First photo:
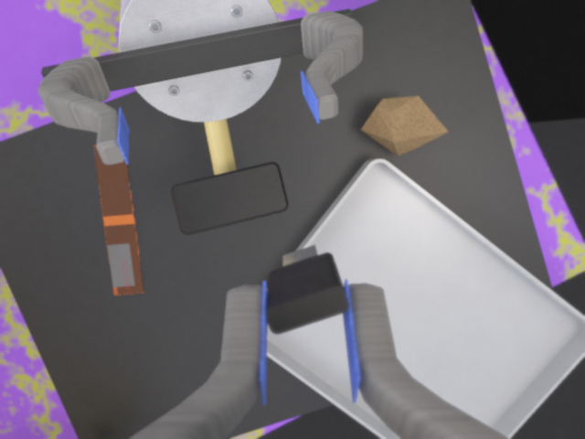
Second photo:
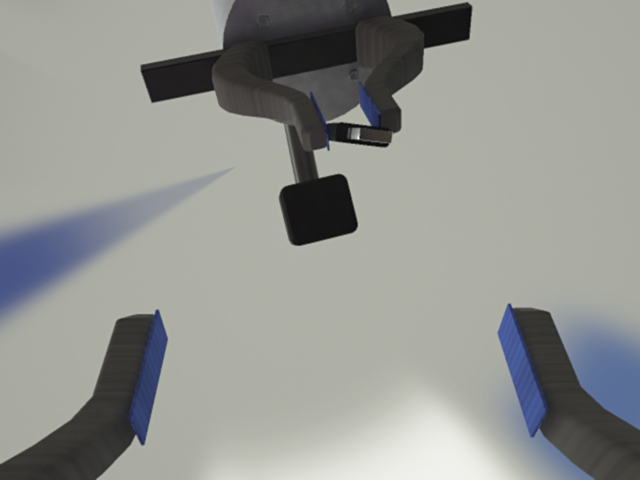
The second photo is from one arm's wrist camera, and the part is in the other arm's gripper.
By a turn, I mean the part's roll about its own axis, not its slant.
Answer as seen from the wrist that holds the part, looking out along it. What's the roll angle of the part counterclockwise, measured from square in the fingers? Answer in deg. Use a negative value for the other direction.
+18
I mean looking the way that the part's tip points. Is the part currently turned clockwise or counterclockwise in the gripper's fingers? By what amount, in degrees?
18° counterclockwise
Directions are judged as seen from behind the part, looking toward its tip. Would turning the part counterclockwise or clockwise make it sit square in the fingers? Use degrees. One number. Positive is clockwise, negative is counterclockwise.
+18
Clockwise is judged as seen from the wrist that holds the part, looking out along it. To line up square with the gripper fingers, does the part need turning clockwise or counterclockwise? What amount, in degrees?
18° clockwise
